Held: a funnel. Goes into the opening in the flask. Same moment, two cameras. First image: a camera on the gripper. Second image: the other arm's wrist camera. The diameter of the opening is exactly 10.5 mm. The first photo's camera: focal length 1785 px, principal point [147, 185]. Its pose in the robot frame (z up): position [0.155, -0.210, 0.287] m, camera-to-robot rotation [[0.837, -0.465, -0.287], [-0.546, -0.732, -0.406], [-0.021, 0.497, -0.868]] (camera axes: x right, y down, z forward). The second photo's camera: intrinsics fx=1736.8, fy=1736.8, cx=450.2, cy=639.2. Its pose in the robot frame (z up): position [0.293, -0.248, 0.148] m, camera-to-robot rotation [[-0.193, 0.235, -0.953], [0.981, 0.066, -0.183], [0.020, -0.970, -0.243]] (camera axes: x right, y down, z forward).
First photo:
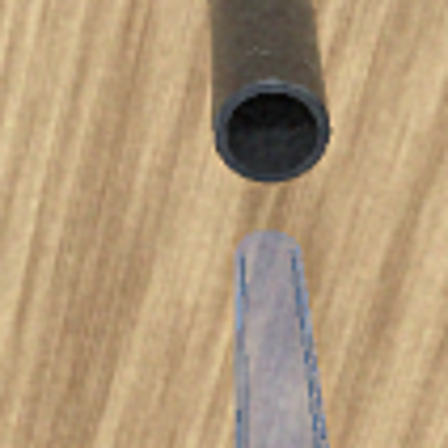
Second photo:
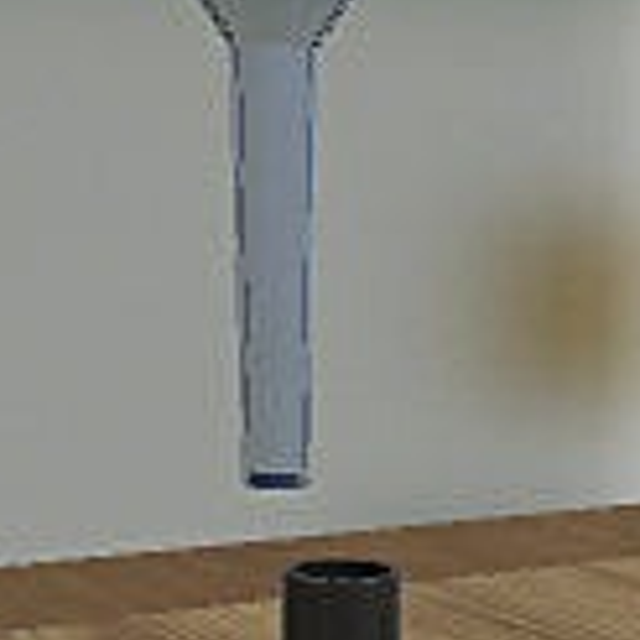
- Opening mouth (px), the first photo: [271, 133]
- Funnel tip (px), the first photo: [268, 258]
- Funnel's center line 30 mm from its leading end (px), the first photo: [279, 421]
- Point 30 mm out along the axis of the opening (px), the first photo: [283, 277]
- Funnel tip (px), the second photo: [276, 483]
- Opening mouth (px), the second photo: [342, 569]
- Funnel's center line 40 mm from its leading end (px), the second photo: [274, 115]
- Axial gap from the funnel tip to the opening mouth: 8 mm
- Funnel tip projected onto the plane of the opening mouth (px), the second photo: [276, 553]
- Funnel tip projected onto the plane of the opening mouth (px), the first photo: [265, 221]

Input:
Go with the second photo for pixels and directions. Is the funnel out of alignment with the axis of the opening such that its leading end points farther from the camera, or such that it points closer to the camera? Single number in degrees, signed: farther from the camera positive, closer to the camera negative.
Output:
0

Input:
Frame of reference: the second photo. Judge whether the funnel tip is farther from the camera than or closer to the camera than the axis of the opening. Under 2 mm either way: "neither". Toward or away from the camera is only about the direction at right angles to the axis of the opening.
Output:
Farther

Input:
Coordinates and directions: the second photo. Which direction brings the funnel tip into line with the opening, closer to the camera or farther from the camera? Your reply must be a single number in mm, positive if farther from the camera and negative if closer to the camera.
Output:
-9

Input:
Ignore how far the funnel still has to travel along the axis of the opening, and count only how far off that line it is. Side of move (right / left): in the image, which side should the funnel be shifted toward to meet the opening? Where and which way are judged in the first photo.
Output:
Right
